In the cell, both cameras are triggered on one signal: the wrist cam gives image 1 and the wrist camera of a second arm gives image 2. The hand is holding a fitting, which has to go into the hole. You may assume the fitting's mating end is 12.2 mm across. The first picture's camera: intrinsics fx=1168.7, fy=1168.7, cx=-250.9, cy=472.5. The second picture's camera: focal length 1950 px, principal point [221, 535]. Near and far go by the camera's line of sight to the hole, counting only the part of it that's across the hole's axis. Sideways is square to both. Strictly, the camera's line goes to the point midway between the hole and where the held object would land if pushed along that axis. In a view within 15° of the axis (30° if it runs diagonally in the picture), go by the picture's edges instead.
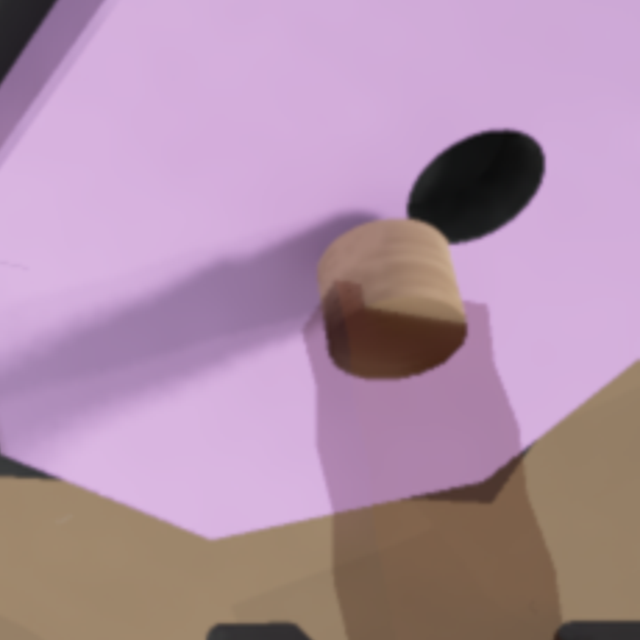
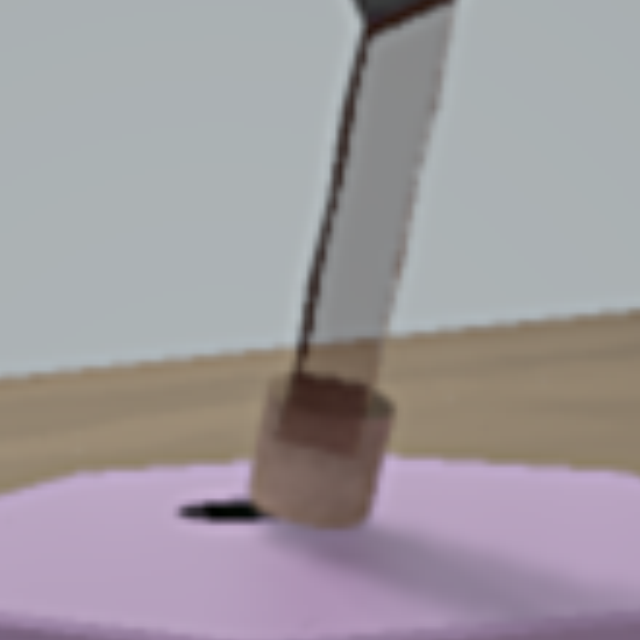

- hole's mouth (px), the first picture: [475, 188]
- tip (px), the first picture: [381, 260]
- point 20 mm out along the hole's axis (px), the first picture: [579, 300]
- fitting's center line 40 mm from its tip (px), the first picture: [444, 594]
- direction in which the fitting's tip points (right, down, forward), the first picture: [0.17, -0.81, 0.56]
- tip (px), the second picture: [308, 504]
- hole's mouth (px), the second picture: [240, 510]
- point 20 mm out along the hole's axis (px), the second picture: [235, 309]
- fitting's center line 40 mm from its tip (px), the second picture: [395, 88]
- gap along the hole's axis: 2.0 mm
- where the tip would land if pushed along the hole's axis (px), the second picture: [309, 524]
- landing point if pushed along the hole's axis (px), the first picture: [373, 250]
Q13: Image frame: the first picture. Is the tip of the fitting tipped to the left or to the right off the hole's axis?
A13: right
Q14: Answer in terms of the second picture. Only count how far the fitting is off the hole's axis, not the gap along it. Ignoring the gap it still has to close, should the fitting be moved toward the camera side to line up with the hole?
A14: No
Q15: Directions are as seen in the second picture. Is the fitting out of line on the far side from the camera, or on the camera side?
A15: On the camera side, 8.1 mm.
